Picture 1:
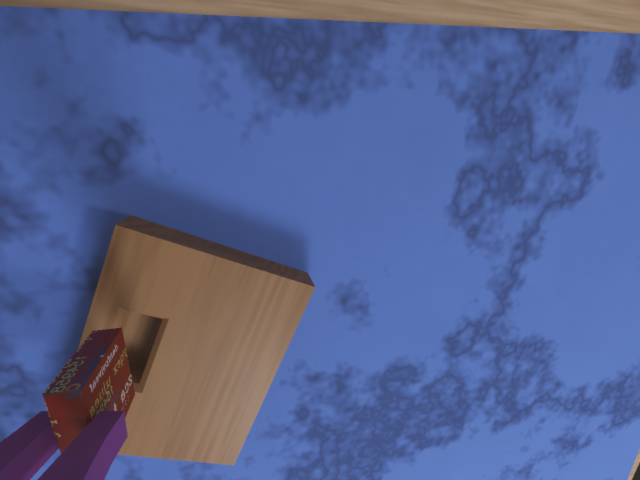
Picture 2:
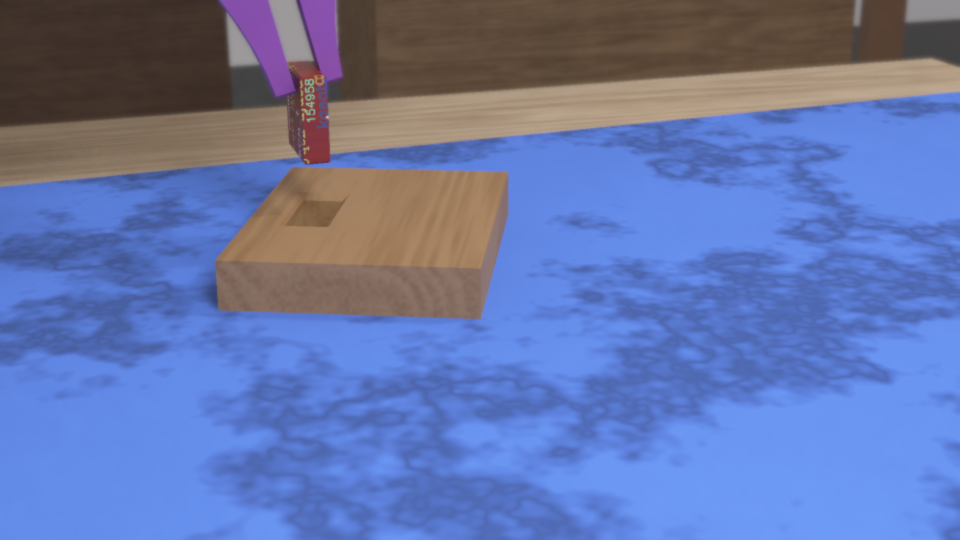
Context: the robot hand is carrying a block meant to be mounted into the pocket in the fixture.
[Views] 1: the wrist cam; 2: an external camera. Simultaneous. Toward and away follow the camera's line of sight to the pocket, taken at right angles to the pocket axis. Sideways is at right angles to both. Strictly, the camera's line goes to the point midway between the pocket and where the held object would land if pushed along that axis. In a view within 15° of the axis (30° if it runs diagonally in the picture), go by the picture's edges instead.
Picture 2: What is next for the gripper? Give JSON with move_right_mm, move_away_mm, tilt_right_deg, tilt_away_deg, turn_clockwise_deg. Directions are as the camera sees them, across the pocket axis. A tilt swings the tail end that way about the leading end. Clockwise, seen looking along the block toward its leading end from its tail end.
{"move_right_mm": 0.2, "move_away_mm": -6.9, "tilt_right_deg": 0, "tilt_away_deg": 0, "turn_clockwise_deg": 23}
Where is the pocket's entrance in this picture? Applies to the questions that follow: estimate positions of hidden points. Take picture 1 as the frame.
(131, 352)
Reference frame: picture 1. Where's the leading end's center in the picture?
(115, 362)
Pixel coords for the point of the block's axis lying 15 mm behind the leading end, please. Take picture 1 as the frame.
(93, 402)
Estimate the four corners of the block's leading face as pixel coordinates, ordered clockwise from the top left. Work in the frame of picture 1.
(95, 331), (120, 328), (133, 391), (110, 395)
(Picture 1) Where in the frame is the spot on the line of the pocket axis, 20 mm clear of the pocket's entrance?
(108, 396)
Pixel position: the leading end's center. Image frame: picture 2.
(309, 153)
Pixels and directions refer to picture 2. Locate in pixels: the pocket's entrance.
(312, 208)
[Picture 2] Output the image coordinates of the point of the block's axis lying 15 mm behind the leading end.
(306, 102)
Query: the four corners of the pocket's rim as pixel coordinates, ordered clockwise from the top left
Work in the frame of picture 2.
(303, 193), (342, 194), (322, 224), (280, 223)
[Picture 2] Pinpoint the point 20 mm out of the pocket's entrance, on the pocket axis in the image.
(309, 140)
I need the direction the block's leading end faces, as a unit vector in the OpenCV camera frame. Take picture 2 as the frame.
[0.01, 0.94, 0.34]
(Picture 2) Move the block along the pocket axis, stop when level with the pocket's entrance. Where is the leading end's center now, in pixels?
(311, 201)
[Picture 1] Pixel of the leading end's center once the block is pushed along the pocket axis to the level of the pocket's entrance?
(131, 334)
